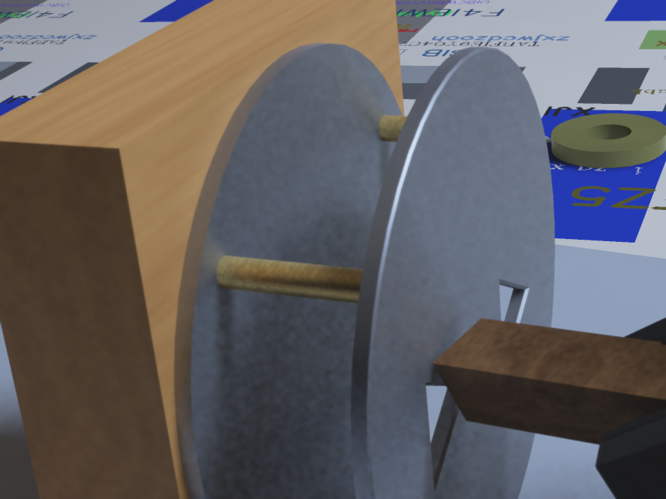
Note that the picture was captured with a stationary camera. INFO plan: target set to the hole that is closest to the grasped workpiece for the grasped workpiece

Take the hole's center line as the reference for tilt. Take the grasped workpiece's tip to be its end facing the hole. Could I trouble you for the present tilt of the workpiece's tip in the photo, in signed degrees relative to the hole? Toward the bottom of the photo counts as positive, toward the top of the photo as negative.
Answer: -2°
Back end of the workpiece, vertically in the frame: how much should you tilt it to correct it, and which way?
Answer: 2°, up
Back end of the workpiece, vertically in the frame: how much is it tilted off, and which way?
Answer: 2°, down
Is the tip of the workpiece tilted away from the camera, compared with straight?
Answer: Yes
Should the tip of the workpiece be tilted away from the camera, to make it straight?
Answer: No
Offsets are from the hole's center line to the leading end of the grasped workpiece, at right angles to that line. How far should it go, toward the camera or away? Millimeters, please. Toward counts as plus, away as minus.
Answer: +0.8 mm
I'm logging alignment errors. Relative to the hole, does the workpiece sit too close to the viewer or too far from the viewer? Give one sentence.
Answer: It sits too far from the viewer.
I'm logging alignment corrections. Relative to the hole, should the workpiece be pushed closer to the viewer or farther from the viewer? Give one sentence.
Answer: It should be pushed closer to the viewer.
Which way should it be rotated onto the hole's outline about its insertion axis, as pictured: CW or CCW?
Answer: CW
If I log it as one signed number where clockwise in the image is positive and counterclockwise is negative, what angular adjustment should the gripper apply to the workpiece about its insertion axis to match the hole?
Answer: 28°
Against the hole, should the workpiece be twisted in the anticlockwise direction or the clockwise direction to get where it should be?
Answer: clockwise
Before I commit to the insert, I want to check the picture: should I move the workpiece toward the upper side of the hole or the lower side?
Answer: Move it toward the lower side in the picture.
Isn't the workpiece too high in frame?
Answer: Yes
